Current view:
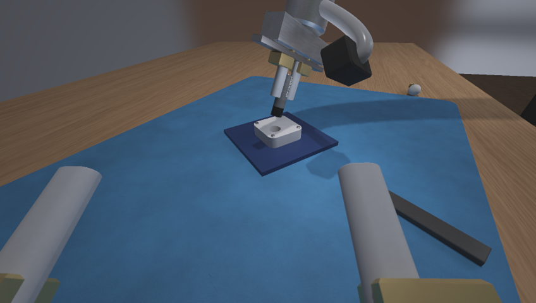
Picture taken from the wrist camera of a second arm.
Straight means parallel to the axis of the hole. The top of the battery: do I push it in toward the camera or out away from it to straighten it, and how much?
In toward the camera, 17 degrees
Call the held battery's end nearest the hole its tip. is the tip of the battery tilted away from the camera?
no
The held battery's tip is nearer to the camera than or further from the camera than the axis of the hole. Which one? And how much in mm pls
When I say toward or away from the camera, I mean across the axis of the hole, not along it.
Unclear from this view: somewhere between 8.0 mm nearer and 4.0 mm further. A closer look or another angle would help.
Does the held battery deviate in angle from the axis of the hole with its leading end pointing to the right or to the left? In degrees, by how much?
Left, 17°
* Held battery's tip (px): [275, 116]
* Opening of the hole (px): [274, 128]
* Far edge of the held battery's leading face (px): [275, 115]
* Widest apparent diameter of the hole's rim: 12 px
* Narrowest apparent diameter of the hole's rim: 6 px
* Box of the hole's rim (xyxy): [268, 125, 280, 131]
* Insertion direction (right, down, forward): [0.04, 0.82, 0.58]
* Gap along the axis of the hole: 19.4 mm
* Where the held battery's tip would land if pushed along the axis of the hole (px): [276, 129]
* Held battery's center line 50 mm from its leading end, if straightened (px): [275, 74]
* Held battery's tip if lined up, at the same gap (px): [274, 115]
